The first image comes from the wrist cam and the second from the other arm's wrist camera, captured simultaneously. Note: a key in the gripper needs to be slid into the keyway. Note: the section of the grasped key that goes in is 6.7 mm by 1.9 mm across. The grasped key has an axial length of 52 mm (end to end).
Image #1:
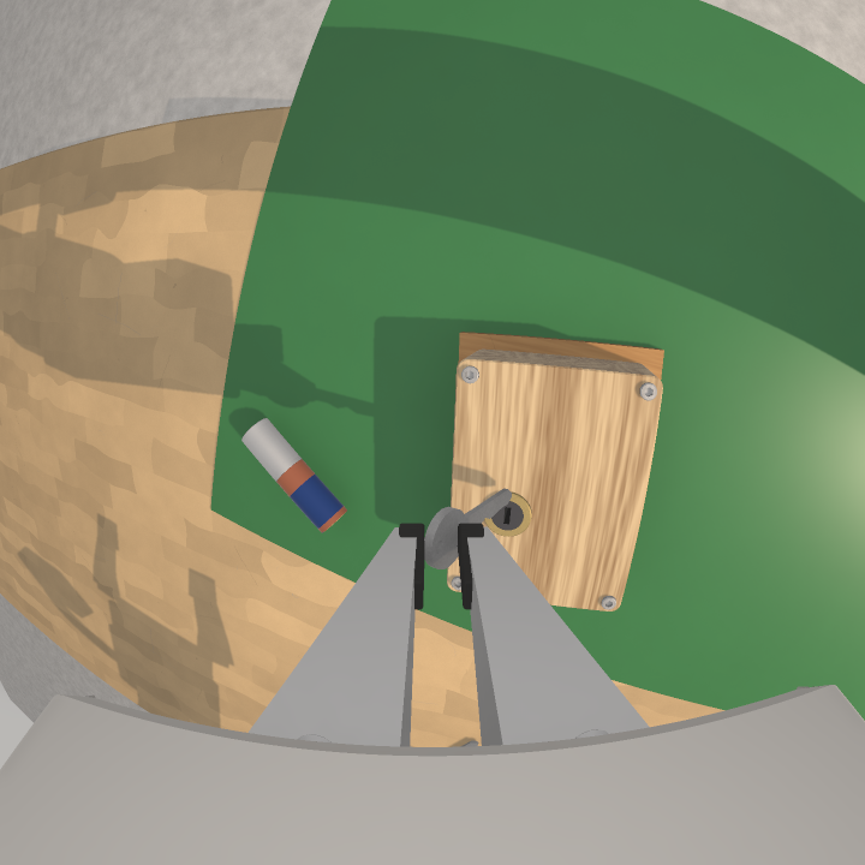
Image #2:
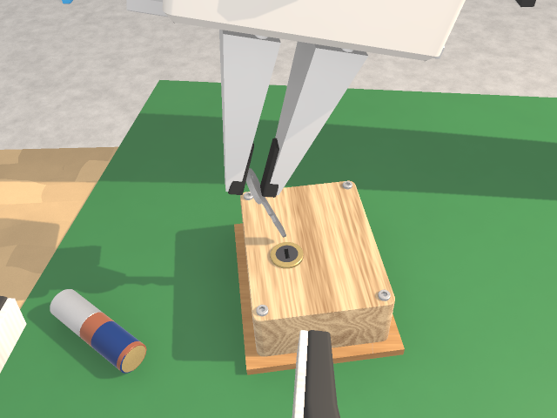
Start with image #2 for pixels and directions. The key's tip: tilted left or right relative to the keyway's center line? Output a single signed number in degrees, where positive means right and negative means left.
20

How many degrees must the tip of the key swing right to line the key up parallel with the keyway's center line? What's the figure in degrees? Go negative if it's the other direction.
-20

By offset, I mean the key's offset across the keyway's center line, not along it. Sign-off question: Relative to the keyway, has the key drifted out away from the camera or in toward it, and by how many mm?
Out away from the camera, 10.5 mm

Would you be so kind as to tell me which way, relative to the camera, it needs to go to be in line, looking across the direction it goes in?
Toward the camera

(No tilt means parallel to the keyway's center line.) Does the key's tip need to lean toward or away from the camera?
It needs to lean toward the camera.

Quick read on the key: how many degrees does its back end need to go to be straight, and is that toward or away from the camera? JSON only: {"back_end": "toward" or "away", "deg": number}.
{"back_end": "away", "deg": 2}

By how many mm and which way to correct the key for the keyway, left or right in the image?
0.8 mm right

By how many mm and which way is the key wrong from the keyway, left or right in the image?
0.8 mm left

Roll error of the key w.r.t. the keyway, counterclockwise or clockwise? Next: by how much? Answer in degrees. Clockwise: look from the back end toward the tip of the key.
Counterclockwise, 2 degrees
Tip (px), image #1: (509, 494)
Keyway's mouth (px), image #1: (507, 515)
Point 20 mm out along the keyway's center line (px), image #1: (500, 540)
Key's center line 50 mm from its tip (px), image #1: (430, 548)
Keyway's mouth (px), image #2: (286, 253)
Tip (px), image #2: (284, 235)
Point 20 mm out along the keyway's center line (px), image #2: (285, 229)
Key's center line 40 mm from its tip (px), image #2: (256, 189)
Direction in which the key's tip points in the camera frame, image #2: [0.38, 0.64, 0.66]
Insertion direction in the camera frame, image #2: [0.04, 0.72, 0.69]
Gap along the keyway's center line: 3.7 mm
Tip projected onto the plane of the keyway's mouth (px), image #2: (284, 240)
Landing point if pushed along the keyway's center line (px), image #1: (510, 490)
